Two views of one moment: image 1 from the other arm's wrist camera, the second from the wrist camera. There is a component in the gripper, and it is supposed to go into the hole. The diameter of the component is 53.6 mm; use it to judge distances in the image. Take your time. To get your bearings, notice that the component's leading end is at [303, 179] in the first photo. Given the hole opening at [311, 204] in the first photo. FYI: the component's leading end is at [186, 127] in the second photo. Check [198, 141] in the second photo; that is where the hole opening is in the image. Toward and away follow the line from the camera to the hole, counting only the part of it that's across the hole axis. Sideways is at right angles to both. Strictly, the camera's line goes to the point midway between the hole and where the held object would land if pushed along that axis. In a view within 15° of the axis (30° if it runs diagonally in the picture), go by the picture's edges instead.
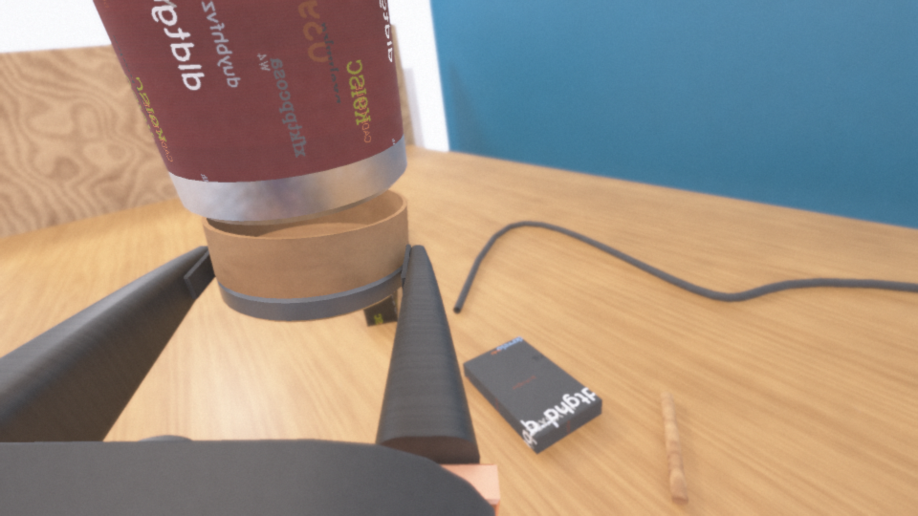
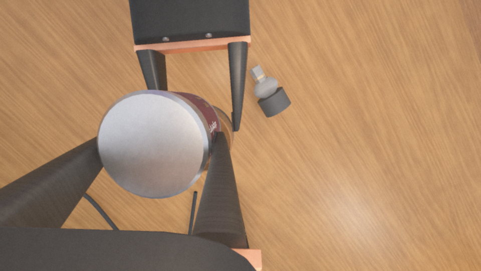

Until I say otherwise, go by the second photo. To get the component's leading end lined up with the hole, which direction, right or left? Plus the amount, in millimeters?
Right, 5.5 mm
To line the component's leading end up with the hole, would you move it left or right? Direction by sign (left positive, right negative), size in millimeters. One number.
-5.5
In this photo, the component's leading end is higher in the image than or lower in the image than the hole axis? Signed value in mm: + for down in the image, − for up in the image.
-15.5
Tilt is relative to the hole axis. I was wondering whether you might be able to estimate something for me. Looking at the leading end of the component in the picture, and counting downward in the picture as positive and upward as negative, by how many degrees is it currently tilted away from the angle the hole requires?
+9°
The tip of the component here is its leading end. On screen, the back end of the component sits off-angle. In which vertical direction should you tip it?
Down
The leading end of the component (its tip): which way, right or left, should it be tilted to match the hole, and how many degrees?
Right, 3°
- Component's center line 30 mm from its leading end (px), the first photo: [268, 48]
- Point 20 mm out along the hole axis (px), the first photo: [301, 136]
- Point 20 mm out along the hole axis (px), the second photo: [192, 150]
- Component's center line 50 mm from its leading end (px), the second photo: [163, 140]
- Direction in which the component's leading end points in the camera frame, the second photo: [0.00, -0.17, 0.99]
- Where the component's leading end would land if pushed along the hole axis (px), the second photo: [190, 124]
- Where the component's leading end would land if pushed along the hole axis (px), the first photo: [309, 221]
